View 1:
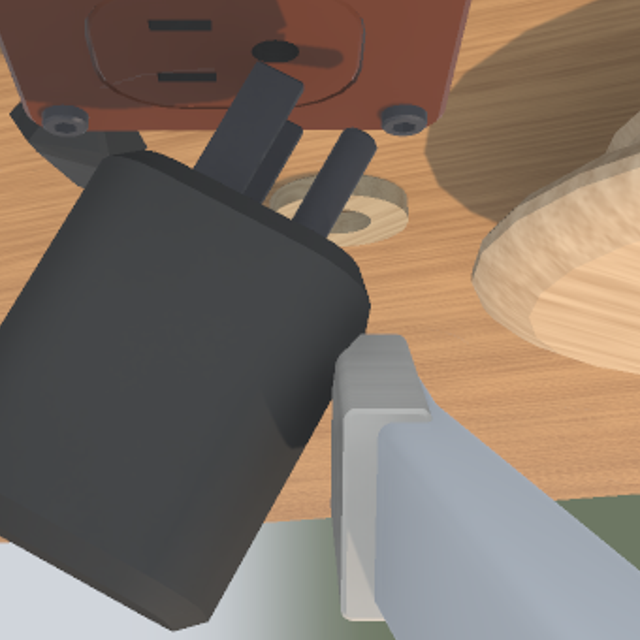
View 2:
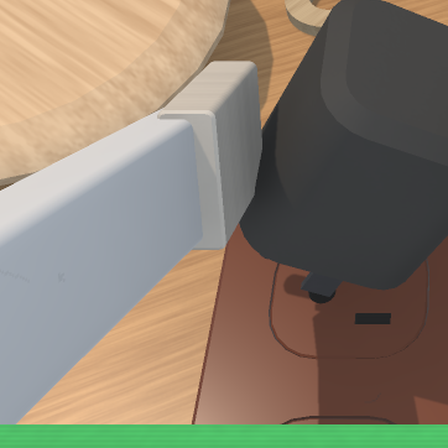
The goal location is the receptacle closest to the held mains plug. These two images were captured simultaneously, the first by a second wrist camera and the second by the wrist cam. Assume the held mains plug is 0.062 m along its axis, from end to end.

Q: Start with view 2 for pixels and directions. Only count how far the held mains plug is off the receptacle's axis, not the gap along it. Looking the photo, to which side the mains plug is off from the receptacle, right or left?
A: Left

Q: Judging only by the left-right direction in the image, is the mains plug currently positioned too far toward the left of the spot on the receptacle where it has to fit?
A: Yes

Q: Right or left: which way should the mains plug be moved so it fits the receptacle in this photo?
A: right

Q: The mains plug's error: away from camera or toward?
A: Away from the camera.

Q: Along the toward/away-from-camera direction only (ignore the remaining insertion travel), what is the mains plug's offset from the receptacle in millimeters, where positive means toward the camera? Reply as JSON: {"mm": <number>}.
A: {"mm": -7}

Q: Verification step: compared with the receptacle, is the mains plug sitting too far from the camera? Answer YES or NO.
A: YES

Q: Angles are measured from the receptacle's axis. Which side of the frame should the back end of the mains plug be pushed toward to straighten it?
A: Left

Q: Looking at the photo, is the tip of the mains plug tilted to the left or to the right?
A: To the left.
